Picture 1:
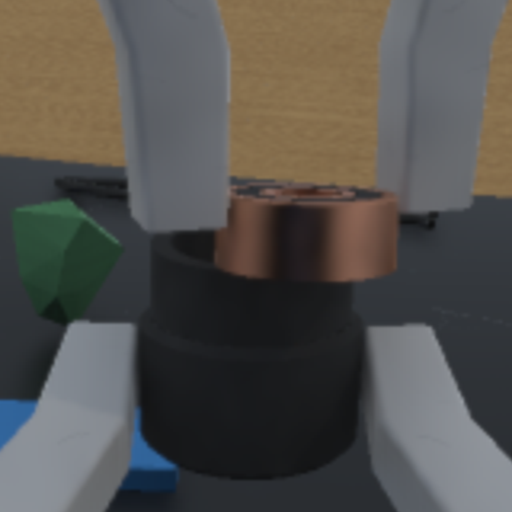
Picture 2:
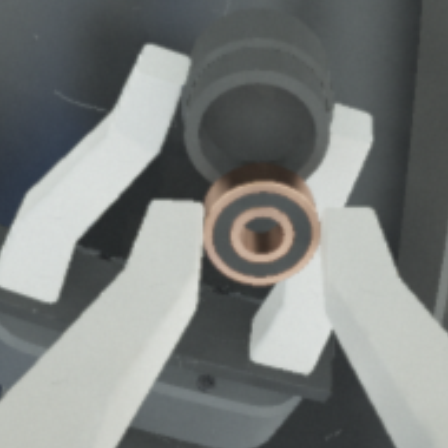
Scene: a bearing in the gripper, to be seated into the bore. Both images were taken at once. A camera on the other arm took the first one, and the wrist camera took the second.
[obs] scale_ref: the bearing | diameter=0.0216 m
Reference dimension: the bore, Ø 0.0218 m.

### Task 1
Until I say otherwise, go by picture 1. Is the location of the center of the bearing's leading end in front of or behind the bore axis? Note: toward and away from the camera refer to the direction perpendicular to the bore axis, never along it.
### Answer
In front
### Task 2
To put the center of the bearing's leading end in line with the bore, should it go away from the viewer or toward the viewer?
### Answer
Away
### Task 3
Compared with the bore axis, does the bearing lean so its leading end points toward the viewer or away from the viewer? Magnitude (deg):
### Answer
Toward, 7.4°
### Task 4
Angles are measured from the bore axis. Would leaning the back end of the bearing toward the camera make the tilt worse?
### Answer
No
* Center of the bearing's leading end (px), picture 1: [305, 265]
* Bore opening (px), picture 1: [253, 242]
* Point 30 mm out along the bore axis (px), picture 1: [257, 15]
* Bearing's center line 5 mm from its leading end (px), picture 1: [307, 223]
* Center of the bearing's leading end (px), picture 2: [259, 213]
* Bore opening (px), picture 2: [257, 136]
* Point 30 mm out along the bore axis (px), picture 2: [256, 230]
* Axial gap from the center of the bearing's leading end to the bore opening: 1.5 mm
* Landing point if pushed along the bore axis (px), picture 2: [259, 209]
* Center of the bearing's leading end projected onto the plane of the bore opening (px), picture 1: [305, 277]
